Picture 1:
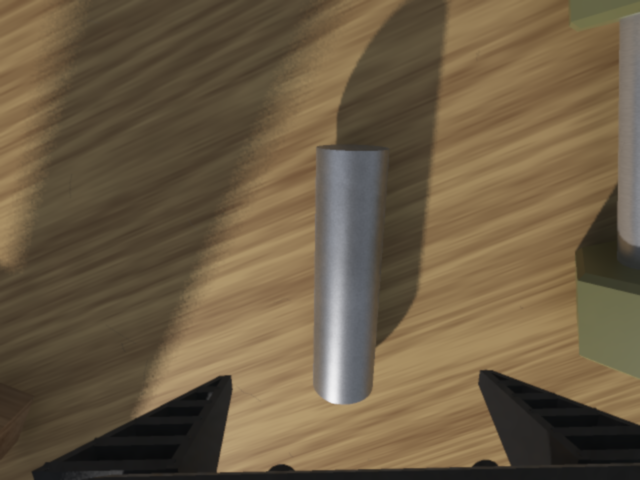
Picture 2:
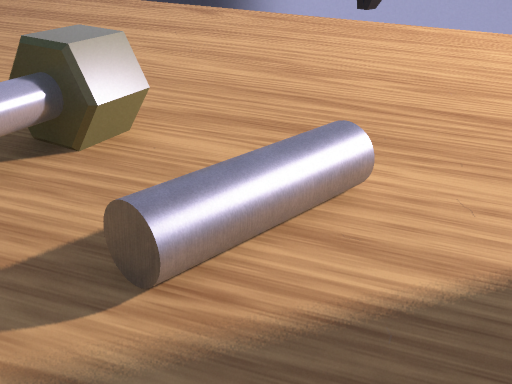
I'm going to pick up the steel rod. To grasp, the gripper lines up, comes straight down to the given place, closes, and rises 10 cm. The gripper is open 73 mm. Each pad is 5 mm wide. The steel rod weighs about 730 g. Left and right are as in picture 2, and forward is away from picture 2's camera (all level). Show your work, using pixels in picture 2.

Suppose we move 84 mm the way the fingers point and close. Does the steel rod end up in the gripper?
Open fingertips: (198, 185) and (336, 245)
Their height above the table: 7 mm
Way in: clear.
The fingers overlap it by 24 mm from their tips.
Width at the pads: 31 mm
Once gripped, the pads press on it head-on.
Weight: about 730 g
Center of mass: (256, 191), 0 mm horizontally from the middle of where it's gripped
The pads can hold that.
Answer: Yes.
